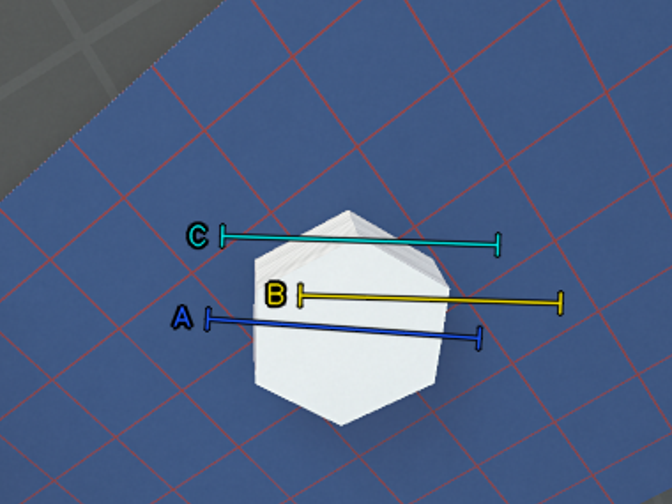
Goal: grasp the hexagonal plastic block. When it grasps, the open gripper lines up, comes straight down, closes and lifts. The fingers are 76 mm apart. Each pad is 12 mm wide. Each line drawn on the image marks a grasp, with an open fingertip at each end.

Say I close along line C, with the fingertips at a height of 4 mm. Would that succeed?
No.
